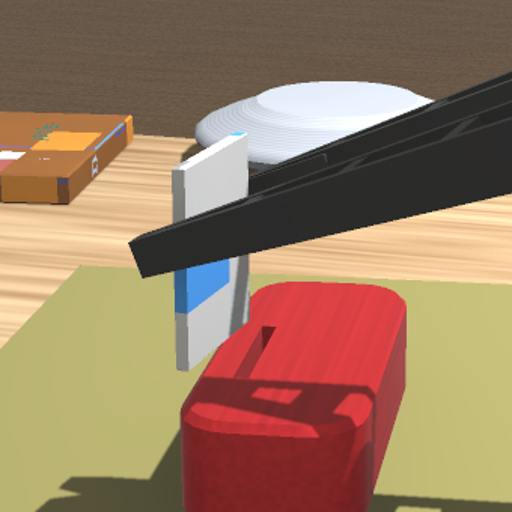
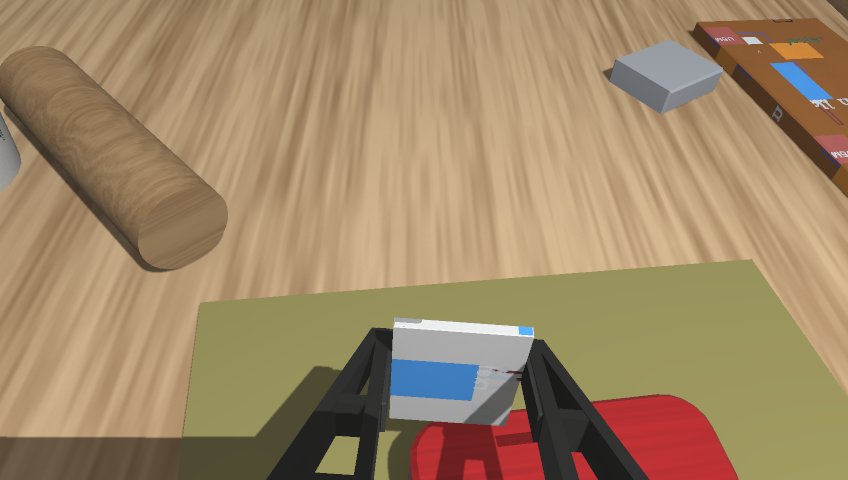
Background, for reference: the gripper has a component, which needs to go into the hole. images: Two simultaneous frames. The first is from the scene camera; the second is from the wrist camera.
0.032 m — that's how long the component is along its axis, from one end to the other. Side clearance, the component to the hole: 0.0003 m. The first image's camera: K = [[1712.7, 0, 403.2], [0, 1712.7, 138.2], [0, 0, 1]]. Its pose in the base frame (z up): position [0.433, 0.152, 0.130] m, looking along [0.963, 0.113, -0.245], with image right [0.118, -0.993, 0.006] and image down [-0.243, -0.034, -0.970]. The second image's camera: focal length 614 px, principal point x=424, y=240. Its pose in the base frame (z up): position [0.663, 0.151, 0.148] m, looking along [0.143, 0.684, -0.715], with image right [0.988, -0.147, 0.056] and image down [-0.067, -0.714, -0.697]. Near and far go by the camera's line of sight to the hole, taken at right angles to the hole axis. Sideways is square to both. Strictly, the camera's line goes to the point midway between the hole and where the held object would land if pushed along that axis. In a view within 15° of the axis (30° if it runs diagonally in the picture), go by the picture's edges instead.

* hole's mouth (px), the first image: x=255, y=350
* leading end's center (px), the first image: x=214, y=344
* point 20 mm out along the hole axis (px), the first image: x=253, y=240
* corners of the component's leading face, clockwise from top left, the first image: x=176, y=370, x=238, y=319, x=249, y=321, x=188, y=372
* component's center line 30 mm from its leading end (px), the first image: x=211, y=162
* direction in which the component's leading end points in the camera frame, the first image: [-0.01, 0.97, 0.24]
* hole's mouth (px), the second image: x=549, y=435
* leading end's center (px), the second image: x=447, y=418
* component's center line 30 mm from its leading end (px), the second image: x=462, y=333
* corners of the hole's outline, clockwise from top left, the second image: x=495, y=435, x=599, y=423, x=603, y=434, x=497, y=447
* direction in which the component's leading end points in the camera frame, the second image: [-0.06, 0.69, 0.72]
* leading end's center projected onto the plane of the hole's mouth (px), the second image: x=443, y=440
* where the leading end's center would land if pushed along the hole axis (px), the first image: x=215, y=404
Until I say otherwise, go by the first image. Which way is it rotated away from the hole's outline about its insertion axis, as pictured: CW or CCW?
CW
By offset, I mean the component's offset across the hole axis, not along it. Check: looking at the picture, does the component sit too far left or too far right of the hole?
Too far left
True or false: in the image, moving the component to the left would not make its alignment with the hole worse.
False
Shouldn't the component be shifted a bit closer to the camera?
No
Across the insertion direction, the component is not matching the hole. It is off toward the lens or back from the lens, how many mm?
Toward the lens, 23.0 mm.
